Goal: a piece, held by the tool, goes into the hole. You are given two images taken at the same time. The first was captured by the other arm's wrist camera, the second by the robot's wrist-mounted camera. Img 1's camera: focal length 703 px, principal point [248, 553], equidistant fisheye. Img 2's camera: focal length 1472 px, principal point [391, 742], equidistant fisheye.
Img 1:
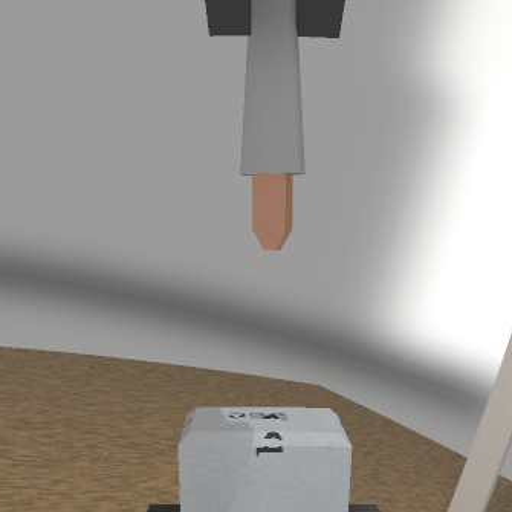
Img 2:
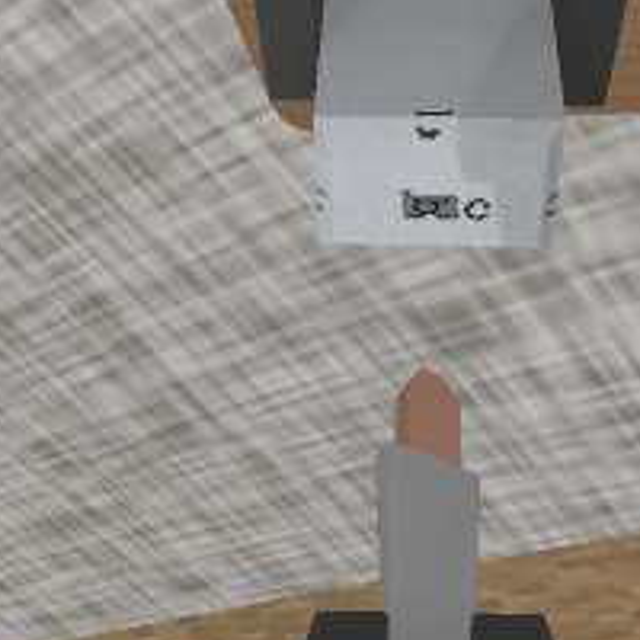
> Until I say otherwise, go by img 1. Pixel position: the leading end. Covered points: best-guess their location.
[272, 250]
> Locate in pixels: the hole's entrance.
[268, 416]
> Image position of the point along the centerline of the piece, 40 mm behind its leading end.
[272, 29]
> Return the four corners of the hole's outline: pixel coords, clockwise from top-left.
[250, 413], [286, 414], [287, 418], [250, 418]
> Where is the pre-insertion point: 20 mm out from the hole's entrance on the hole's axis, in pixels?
[269, 308]
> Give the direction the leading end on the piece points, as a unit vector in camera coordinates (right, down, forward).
[0.00, 0.90, 0.44]
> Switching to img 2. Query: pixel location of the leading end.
[428, 374]
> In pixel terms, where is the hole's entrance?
[430, 205]
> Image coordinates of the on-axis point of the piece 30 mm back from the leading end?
[428, 601]
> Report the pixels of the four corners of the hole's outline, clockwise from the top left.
[402, 195], [458, 196], [457, 215], [402, 214]
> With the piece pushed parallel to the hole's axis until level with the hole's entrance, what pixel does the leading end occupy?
[427, 197]
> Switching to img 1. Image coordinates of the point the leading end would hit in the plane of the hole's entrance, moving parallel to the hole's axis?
[270, 418]
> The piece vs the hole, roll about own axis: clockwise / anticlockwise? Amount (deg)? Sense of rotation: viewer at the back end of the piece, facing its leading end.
clockwise, 29 deg
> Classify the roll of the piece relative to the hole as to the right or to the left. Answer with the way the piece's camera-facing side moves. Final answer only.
left
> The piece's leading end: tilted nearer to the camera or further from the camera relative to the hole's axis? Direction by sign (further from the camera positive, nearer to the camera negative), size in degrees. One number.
0
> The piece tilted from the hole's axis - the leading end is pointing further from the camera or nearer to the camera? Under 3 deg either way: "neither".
neither
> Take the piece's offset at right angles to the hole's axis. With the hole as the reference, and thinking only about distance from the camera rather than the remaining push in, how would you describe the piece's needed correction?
Further from the camera
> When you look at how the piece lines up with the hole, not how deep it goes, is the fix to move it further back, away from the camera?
Yes
